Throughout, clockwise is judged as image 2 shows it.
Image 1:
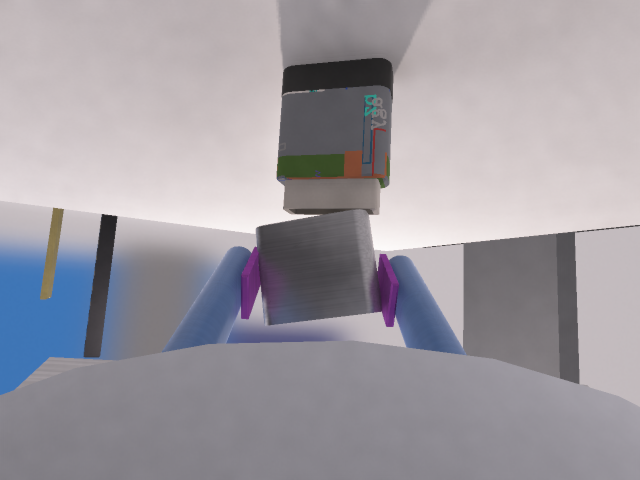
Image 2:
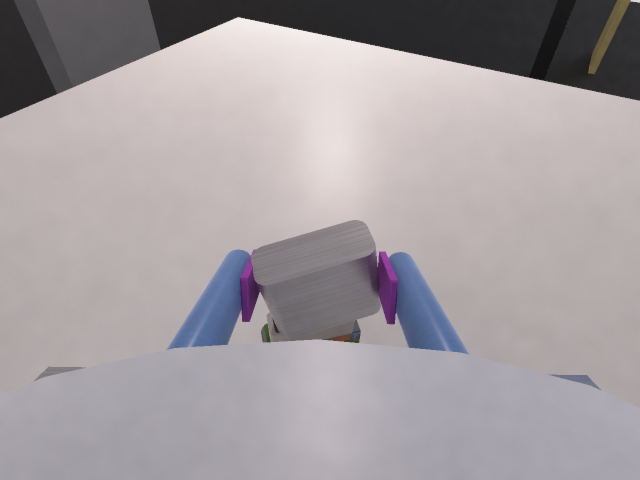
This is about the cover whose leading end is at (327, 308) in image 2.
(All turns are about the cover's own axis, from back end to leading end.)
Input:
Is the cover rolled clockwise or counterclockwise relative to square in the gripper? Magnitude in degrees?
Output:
14 deg counterclockwise
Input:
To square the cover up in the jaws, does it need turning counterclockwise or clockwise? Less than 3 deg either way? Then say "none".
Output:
Clockwise
